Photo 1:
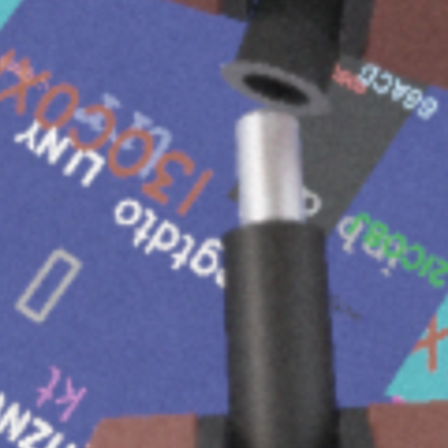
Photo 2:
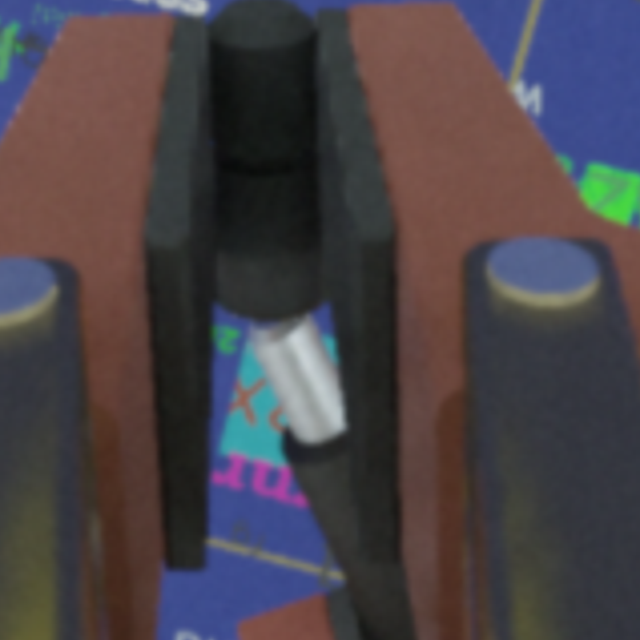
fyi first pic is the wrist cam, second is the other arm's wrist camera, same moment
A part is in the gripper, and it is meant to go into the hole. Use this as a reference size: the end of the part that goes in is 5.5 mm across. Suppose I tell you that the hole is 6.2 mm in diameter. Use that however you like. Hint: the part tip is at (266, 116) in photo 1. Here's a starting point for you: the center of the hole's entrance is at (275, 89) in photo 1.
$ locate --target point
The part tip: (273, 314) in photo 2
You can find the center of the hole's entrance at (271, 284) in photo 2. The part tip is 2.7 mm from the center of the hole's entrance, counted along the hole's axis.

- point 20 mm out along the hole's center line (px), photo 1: (199, 301)
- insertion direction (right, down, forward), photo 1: [0.33, -0.93, 0.19]
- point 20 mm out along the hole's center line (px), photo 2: (280, 492)
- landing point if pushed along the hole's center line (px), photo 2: (272, 285)
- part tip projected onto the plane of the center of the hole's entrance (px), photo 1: (276, 89)
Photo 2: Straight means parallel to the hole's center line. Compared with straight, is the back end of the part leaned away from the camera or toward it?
Toward the camera
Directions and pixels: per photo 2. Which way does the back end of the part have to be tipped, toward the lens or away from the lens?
Away from the lens
